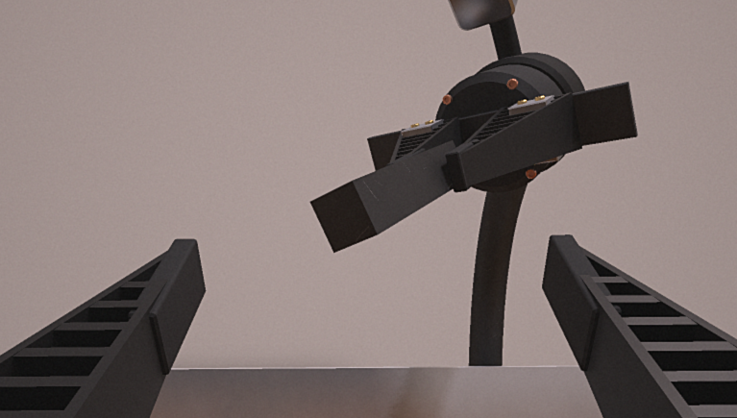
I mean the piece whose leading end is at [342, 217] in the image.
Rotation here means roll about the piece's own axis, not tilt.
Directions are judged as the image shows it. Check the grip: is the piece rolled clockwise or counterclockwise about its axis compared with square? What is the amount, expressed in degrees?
counterclockwise, 14.1°

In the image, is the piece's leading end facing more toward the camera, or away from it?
toward

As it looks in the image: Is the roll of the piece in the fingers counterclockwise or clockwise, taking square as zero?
counterclockwise

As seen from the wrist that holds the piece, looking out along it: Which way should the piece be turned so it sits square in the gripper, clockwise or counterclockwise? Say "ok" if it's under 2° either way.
counterclockwise
